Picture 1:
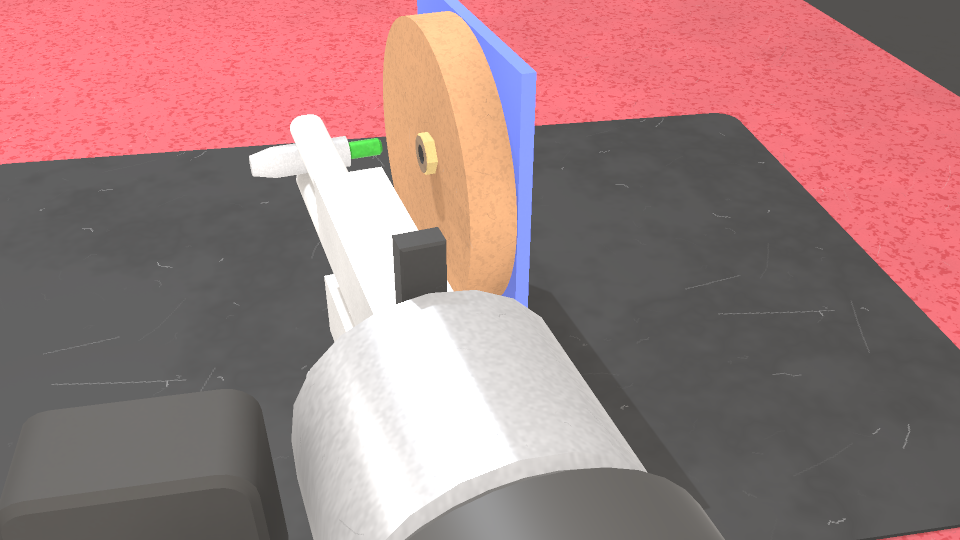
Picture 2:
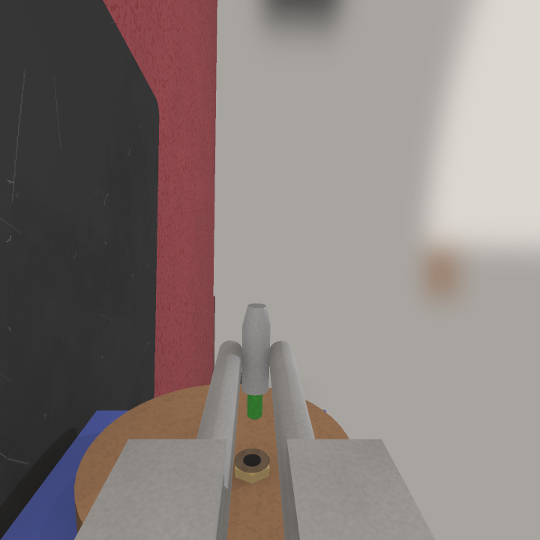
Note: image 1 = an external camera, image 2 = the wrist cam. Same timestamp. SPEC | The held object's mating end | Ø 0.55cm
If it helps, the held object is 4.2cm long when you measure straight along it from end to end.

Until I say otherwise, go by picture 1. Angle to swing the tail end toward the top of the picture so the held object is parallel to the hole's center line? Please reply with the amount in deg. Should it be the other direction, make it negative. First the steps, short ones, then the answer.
Tip at [380, 145]
30 mm back along its center line: [288, 160]
If it were straight, that would be at [288, 160]
The difference has a component of 0.0 px toward the bottom of the picture
At about 3.22 px/mm, that's 0.0 / 3.22 = 0.0 mm
Its tail end leans asin(0.0 / 30) = 0° that way
Answer: 0
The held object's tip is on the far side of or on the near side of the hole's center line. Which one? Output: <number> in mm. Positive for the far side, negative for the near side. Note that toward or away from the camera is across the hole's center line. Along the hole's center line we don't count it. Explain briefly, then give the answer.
Picture 1: tip at [380, 145], hole at [421, 154]
Picture 2: tip at [254, 416], hole at [252, 460]
Let g be the gap along the axis, d the offset away from picture 1's camera, and s the offset downward in picture 1
s ≈ -4.6 mm
In picture 1 it looks 12.4 mm out along the axis: 0.97 g + 0.25 d = 12.4
In picture 2 it looks 0.6 mm across the axis (right is positive): -0.47 d - 0.88 s = 0.6
Solving: g = 10.9 mm, d = 7.3 mm
Answer: 7.3
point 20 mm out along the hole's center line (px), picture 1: [359, 164]
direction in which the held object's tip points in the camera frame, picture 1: [0.94, -0.19, 0.29]
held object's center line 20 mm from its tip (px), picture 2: [255, 364]
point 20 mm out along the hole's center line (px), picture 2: [253, 406]
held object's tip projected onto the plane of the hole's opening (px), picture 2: [253, 443]
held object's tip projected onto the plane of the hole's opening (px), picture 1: [413, 140]
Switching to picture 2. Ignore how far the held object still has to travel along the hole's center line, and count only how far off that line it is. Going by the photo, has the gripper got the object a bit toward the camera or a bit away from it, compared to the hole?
A bit away from the camera, 8.8 mm.
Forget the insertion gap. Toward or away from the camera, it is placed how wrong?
Too far away from the camera
